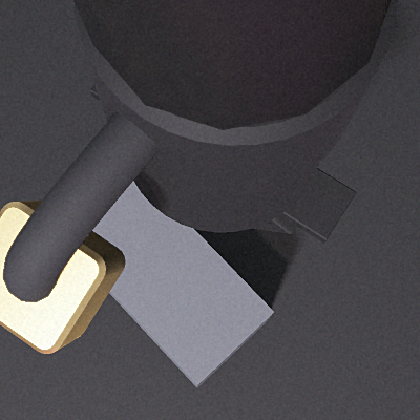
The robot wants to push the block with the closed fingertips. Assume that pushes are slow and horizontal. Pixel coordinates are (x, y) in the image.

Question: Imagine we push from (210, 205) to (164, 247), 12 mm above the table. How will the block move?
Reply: It slides, and turns counterclockwise by about 15° (seen from above).
